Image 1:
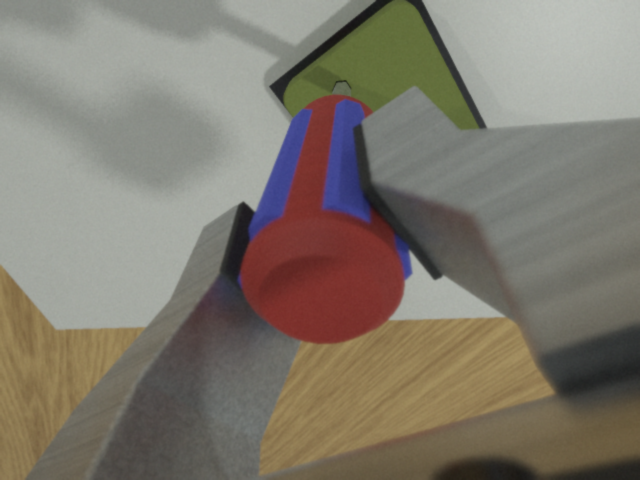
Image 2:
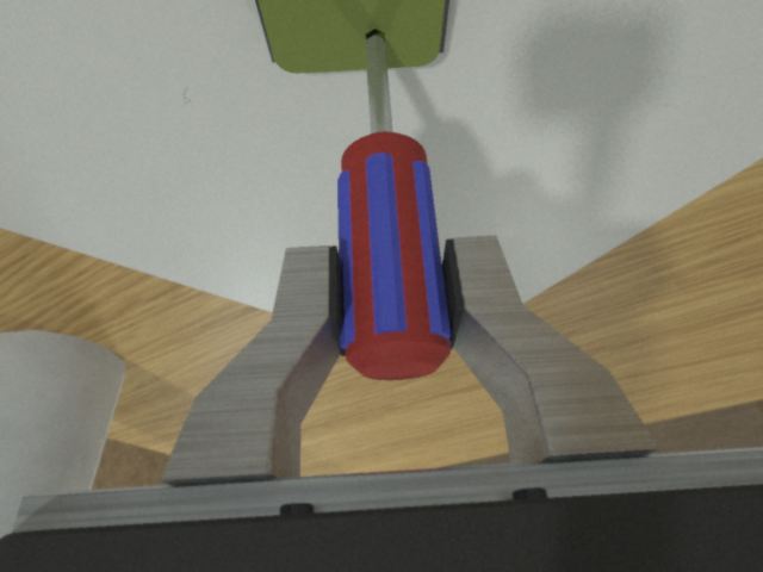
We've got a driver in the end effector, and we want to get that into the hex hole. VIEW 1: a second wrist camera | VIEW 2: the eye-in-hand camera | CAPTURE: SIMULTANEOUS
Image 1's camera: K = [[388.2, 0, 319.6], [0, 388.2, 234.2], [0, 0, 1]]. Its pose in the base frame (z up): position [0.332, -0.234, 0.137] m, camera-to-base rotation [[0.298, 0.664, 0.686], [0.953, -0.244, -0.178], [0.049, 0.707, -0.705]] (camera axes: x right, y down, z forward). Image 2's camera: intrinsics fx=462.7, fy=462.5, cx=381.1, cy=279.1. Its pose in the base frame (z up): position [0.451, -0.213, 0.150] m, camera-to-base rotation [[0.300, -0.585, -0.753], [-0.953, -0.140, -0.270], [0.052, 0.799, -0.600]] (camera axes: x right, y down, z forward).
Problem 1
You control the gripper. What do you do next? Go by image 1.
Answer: It's lined up and straight, so guide it straight in.
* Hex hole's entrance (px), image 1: (341, 89)
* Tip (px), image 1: (341, 90)
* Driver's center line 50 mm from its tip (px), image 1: (335, 152)
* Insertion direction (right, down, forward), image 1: [0.07, -0.58, 0.81]
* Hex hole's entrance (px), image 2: (375, 38)
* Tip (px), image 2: (375, 43)
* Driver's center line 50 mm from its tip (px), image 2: (385, 183)
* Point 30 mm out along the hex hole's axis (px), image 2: (381, 115)
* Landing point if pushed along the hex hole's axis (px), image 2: (374, 38)
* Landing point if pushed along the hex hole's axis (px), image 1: (342, 88)
